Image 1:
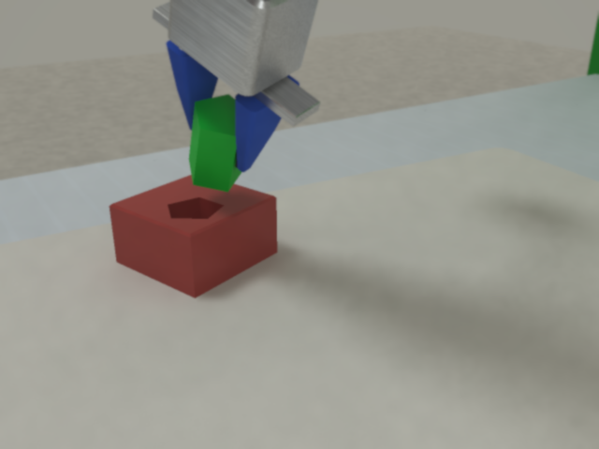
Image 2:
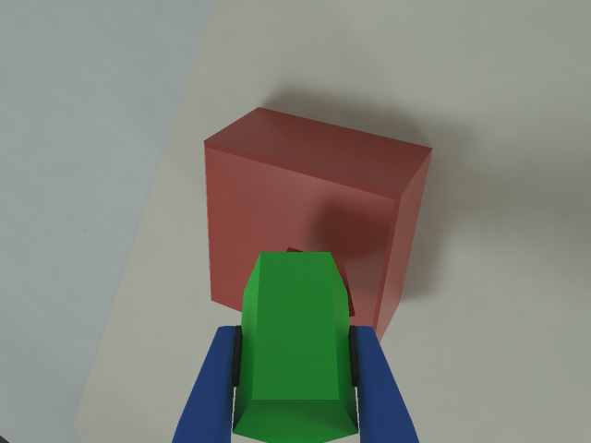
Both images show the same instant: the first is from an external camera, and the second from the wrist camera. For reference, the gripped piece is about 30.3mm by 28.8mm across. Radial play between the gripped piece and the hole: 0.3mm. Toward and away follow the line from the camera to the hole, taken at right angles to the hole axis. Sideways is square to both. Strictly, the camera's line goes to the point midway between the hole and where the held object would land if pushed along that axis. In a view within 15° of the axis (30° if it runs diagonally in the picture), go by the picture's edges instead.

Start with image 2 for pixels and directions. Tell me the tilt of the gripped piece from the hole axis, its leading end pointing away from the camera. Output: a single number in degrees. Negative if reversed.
-2
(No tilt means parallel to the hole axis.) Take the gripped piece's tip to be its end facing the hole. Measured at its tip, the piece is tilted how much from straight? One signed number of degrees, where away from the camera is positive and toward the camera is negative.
-2°
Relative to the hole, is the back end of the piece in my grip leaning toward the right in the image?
Yes
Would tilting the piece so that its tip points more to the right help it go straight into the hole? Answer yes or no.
yes
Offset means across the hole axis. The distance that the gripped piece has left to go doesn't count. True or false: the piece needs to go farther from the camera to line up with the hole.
True
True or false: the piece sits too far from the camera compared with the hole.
False
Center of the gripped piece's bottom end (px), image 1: [214, 171]
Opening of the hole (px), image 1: [194, 208]
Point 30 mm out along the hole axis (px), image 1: [190, 155]
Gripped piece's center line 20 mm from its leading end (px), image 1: [218, 145]
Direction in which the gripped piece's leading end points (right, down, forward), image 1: [-0.21, 0.60, 0.77]
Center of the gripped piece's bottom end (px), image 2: [295, 281]
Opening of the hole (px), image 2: [312, 288]
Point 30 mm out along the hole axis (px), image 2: [269, 347]
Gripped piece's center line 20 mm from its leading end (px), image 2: [295, 342]
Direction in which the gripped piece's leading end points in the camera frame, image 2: [0.00, -0.72, 0.69]
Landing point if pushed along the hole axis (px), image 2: [319, 250]
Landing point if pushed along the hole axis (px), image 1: [216, 200]
